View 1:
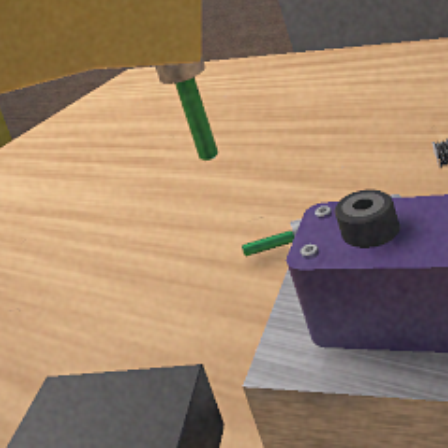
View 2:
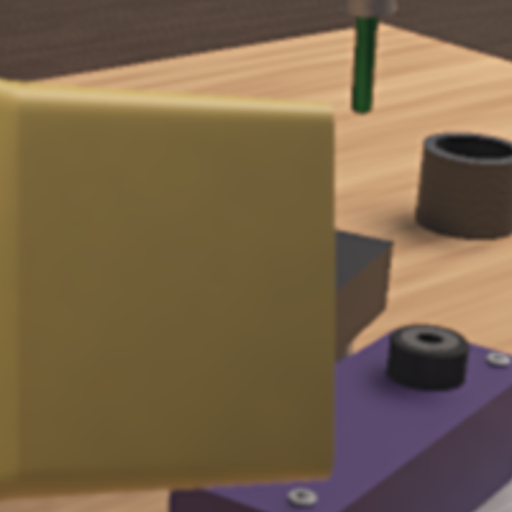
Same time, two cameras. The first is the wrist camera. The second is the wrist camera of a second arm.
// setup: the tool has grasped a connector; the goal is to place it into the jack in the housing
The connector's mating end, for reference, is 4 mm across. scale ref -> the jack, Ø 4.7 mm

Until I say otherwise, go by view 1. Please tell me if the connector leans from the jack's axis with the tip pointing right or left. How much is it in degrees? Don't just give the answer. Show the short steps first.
Tip at (209, 157)
10 mm back along its center line: (194, 111)
If it were straight, that would be at (194, 110)
The difference has a component of 0.7 px right
At about 5.16 px/mm, that's 0.7 / 5.16 = 0.1 mm
Its back end leans asin(0.1 / 10) = 1° that way, so its tip points left
So: 1° left
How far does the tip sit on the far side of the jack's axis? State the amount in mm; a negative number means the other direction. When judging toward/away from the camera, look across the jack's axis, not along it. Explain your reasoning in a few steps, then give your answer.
View 1: tip at (209, 157), jack at (363, 204)
View 2: tip at (361, 112), jack at (430, 338)
Let g be the gap along the axis, d the offset away from view 1's camera, and s the offset to the right in view 1
s ≈ -27.8 mm
In view 1 it looks 14.7 mm out along the axis: 0.86 g + 0.51 d + 0.05 s = 14.7
In view 2 it looks -16.6 mm across the axis (right is positive): 1.0 d - 0.03 s = -16.6
Solving: g = 29.0 mm, d = -17.4 mm
So: -17.4
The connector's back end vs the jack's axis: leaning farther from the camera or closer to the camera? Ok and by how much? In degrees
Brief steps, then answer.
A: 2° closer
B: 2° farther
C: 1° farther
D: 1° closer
Tip at (209, 157)
10 mm back along its center line: (194, 111)
If it were straight, that would be at (194, 110)
The difference has a component of 0.6 px closer to the camera
At about 1.81 px/mm, that's 0.6 / 1.81 = 0.3 mm
Its back end leans asin(0.3 / 10) = 2° that way, so its tip points farther from the camera
So: A
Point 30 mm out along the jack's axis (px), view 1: (327, 84)
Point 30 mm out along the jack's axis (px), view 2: (451, 165)
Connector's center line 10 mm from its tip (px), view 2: (364, 56)
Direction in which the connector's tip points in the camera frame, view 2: [-0.05, 0.93, 0.37]
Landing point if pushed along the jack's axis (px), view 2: (345, 267)
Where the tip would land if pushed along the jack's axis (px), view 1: (252, 284)
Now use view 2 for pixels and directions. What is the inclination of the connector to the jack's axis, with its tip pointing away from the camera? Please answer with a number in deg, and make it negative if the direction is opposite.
1
